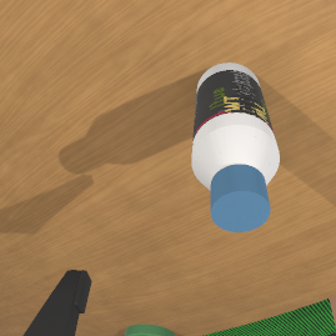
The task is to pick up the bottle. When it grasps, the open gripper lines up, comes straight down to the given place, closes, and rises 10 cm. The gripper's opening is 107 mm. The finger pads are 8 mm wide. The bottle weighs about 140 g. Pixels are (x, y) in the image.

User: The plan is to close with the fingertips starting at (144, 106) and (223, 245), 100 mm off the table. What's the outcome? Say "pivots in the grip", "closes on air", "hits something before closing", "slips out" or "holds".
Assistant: closes on air
